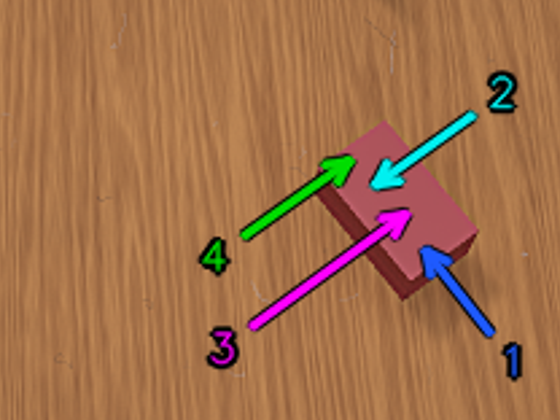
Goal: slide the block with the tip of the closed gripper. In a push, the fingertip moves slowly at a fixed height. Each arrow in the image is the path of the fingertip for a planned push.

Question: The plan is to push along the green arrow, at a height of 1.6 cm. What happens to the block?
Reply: It slides, and turns clockwise by about 25° (seen from above).
